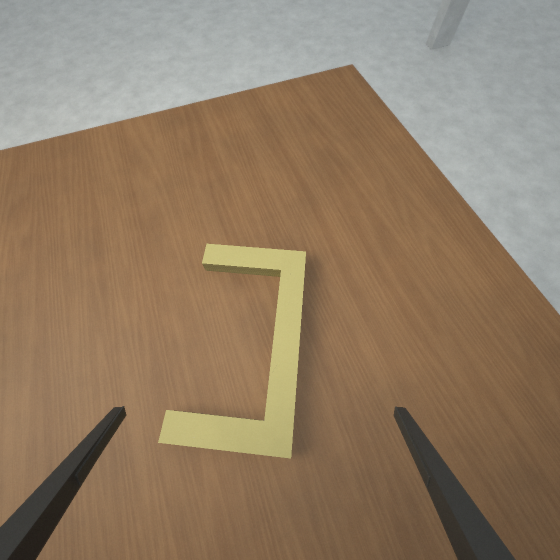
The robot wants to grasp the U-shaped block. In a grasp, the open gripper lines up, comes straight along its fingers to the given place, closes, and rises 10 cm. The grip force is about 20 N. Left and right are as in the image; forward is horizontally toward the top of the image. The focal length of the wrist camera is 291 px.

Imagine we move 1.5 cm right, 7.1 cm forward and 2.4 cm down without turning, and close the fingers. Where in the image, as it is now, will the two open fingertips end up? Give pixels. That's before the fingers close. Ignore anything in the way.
(199, 275) and (384, 274)

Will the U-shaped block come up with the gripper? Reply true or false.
false
